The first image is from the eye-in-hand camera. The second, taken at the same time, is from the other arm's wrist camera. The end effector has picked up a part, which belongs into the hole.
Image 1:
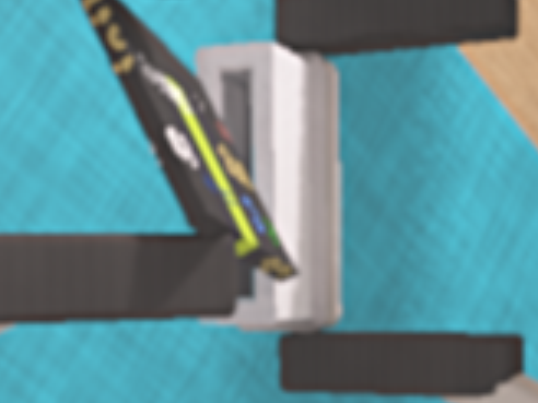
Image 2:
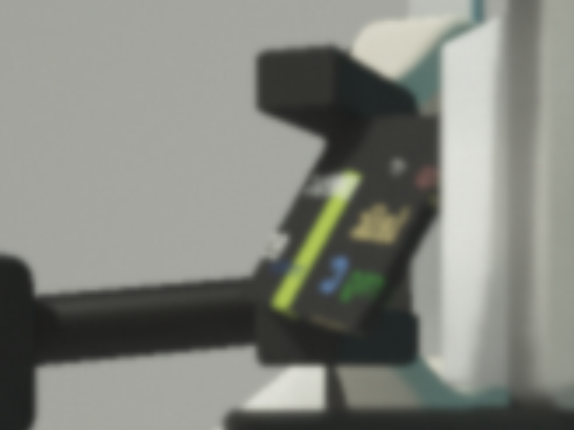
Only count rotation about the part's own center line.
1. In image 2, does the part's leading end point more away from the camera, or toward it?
toward
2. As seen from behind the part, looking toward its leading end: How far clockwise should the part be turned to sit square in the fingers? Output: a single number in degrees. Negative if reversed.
+28
